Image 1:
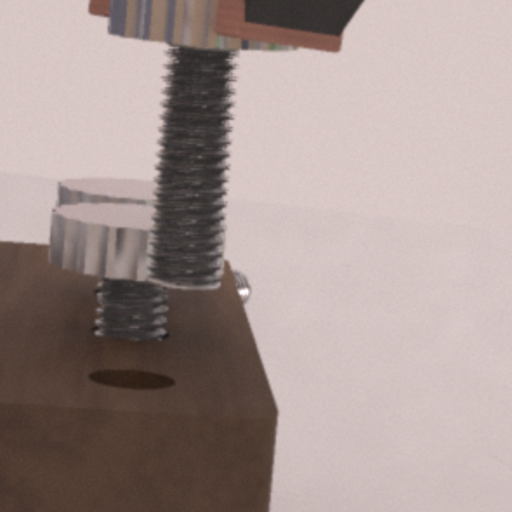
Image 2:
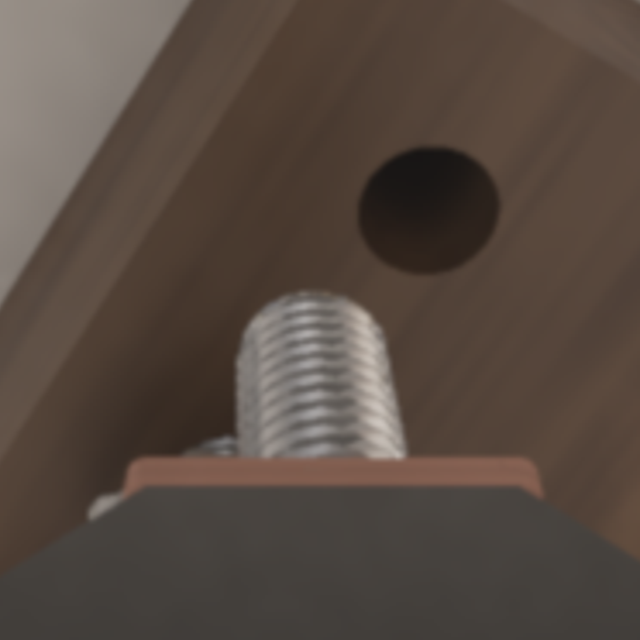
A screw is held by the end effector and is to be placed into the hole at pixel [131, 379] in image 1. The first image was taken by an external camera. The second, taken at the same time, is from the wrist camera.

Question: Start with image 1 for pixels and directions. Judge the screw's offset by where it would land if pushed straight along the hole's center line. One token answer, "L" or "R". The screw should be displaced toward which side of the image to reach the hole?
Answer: L
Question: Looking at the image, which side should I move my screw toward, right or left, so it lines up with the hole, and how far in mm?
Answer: Left, 6.4 mm
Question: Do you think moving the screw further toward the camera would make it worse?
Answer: No
